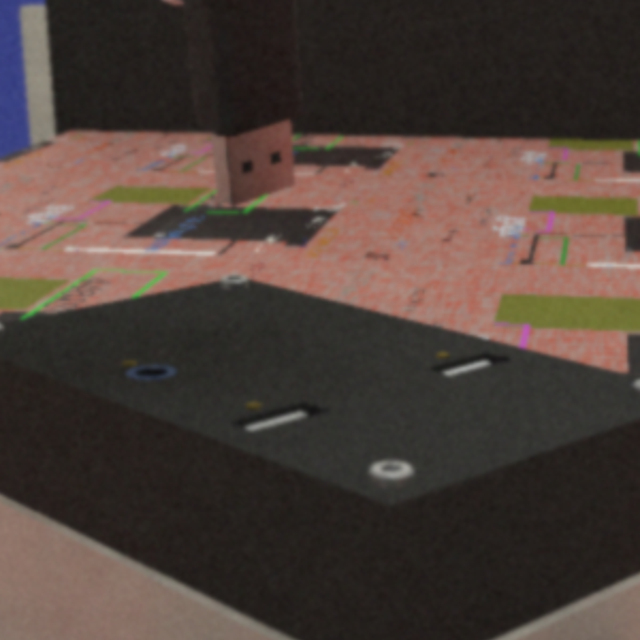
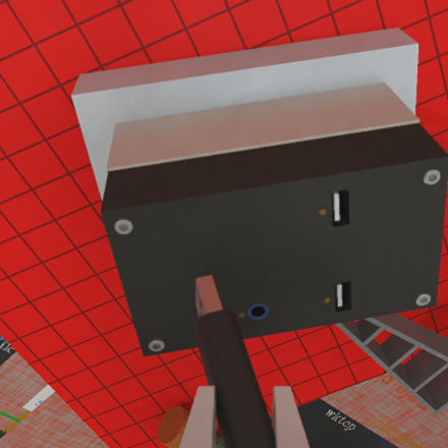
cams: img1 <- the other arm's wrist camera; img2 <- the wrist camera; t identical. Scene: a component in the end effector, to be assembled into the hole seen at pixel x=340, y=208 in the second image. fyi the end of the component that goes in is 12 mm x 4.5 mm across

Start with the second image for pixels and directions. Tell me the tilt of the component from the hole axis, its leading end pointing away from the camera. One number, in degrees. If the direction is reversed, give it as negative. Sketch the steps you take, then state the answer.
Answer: If it were straight, the component would be seen about 43° from end-on
It's seen about 55° from end-on
Its rear end leans 55 - 43 = 12° farther from the camera, so its leading end points closer to the camera
Answer: -12
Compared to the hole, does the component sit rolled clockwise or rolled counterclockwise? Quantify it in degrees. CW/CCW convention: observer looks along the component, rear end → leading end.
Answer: clockwise, 7°
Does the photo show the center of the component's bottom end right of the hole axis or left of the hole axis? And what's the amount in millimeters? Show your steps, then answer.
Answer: Leading end at (203, 290), hole at (340, 208)
Gap along the axis ≈ 20.1 mm
Pushed straight in, it lands at (200, 242)
Its miss has a component of 144.5 px left
Scale that way ≈ 3.37 px/mm
Offset = 144.5 / 3.37 = 42.9 mm
Answer: left, 42.9 mm
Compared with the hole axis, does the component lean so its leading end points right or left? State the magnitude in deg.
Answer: left, 8°
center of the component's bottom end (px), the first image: (256, 192)
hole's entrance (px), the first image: (470, 364)
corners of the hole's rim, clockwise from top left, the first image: (426, 368), (486, 352), (513, 359), (452, 376)
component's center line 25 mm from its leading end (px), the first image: (242, 34)
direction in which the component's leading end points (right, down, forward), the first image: [0.04, 0.81, 0.59]
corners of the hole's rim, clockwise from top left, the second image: (331, 192), (348, 189), (349, 224), (332, 227)
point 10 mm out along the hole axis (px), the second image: (350, 228)
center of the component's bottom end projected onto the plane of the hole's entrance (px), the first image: (260, 317)
